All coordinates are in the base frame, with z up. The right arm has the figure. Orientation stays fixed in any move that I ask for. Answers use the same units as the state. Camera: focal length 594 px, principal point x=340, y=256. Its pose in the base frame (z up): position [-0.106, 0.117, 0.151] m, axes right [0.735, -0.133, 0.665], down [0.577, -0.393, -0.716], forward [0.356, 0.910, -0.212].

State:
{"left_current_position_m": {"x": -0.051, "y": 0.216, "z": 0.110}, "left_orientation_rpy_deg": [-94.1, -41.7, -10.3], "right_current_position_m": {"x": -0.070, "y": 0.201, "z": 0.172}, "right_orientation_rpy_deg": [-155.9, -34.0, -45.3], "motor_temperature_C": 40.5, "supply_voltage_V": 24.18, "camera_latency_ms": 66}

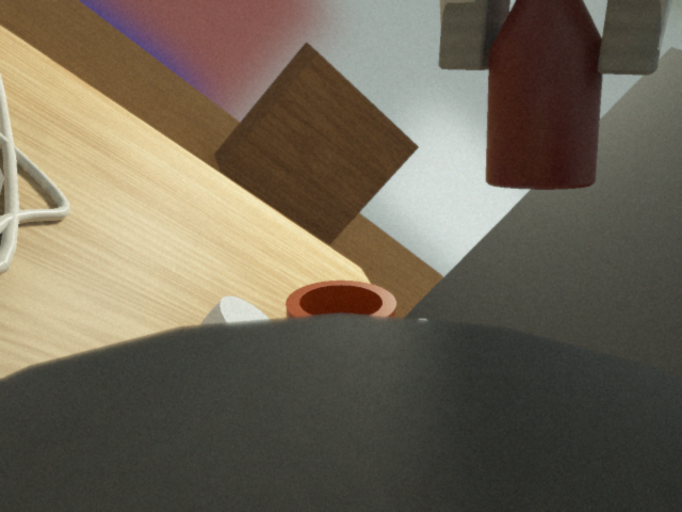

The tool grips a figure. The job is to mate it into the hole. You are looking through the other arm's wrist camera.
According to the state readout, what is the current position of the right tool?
{"x": -0.070, "y": 0.201, "z": 0.172}
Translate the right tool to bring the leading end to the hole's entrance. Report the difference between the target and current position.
{"x": 0.000, "y": 0.022, "z": -0.039}
